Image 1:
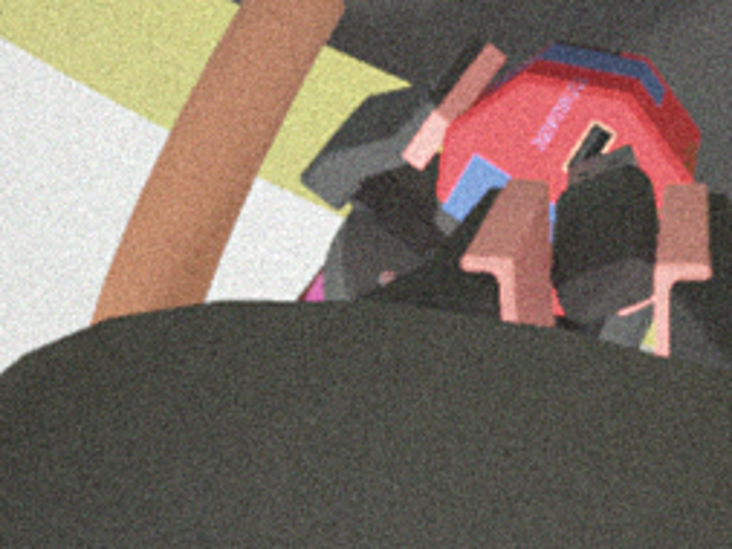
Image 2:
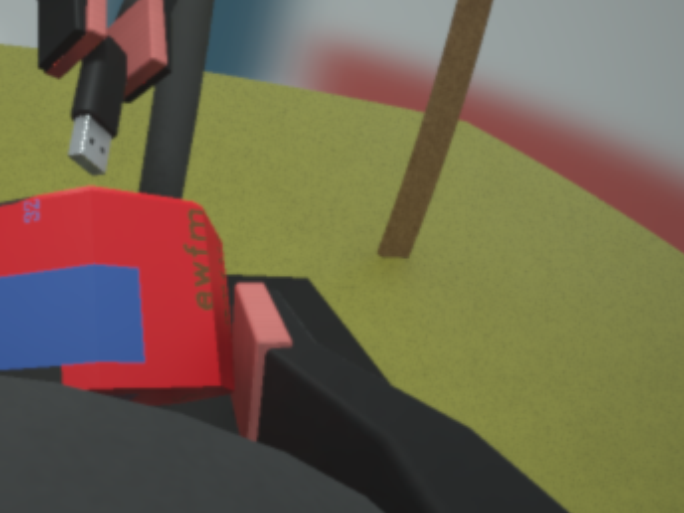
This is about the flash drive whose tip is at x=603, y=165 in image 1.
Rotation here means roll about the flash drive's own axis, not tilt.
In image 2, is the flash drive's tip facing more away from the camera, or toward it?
toward
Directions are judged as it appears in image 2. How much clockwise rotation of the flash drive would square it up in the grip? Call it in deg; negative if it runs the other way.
-22.7
